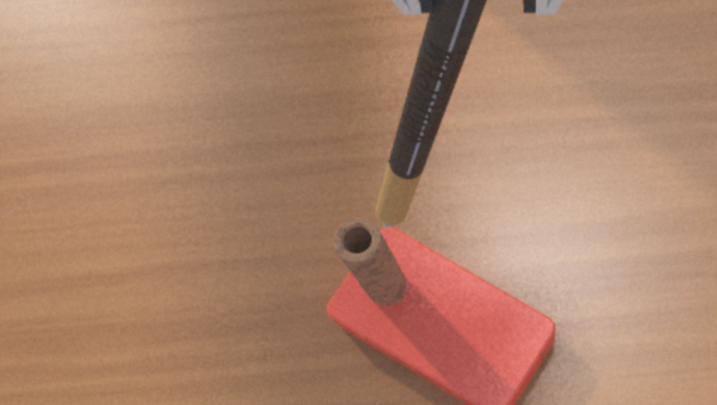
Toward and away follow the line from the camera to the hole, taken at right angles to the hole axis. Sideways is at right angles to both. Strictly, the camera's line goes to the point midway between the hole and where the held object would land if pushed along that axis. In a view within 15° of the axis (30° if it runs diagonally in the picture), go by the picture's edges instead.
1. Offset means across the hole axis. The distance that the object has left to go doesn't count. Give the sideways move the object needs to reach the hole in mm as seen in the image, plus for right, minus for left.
-9.7 mm
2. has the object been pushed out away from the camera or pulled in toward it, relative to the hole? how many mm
pulled in toward the camera, 9.7 mm
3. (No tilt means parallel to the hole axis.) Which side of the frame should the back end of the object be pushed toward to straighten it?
Left
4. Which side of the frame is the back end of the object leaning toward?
Right
